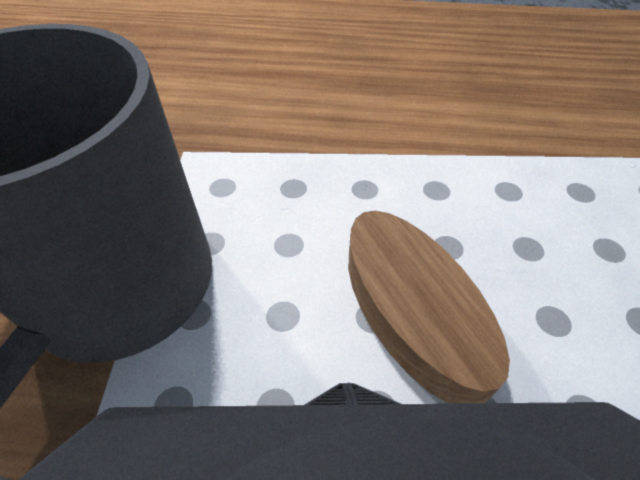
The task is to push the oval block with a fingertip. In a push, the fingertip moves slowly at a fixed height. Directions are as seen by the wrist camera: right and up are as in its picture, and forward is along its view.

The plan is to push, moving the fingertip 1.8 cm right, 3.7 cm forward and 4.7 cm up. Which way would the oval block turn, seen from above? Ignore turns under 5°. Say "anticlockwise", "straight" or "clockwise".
clockwise
